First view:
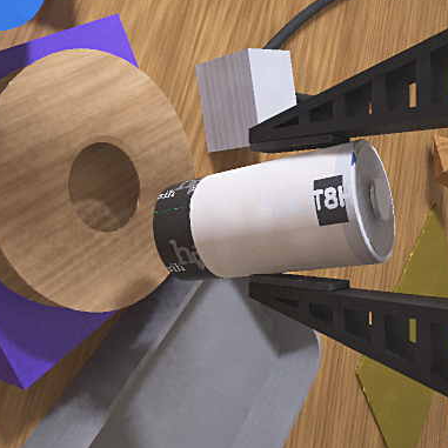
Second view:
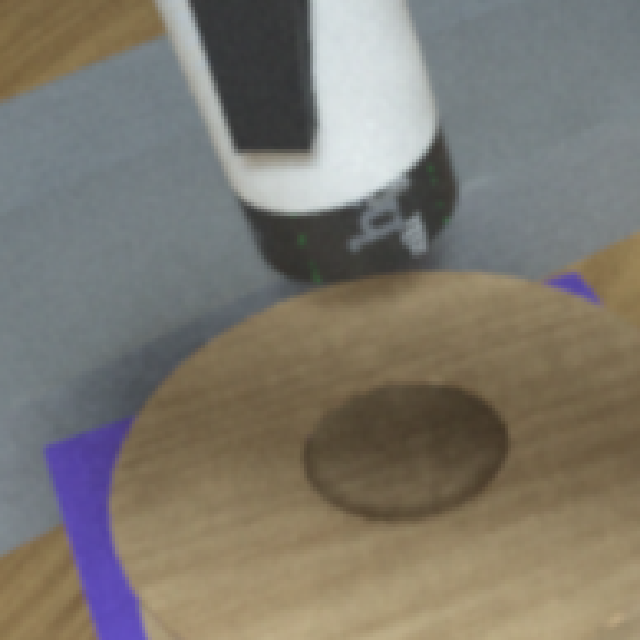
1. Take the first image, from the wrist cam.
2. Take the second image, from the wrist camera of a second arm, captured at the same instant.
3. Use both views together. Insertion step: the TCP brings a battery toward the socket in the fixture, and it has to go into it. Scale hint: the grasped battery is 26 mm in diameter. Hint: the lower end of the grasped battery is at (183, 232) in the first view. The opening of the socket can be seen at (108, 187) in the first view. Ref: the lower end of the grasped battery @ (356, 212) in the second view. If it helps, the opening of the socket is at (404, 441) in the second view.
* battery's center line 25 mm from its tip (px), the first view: (268, 218)
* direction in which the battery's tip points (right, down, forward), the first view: [-0.79, 0.15, 0.60]
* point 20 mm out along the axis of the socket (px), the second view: (385, 316)
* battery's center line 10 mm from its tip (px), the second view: (334, 149)
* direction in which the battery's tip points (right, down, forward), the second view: [0.17, 0.64, 0.75]
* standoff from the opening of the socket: 26 mm
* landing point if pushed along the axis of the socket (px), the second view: (381, 372)
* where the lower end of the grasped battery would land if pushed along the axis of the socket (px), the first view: (121, 232)
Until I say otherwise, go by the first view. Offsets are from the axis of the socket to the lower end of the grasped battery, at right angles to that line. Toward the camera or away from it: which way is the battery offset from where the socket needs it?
Away
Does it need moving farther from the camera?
No.
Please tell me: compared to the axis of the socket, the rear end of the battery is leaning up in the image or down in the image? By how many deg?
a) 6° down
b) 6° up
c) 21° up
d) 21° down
b
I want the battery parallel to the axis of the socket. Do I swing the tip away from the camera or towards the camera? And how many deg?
8° away
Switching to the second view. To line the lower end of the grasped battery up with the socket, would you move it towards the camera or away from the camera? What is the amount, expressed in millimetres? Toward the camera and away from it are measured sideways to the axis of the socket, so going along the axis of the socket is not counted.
14 mm towards
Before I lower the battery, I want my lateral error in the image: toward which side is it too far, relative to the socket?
The left.
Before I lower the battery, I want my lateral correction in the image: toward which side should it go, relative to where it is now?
The right.
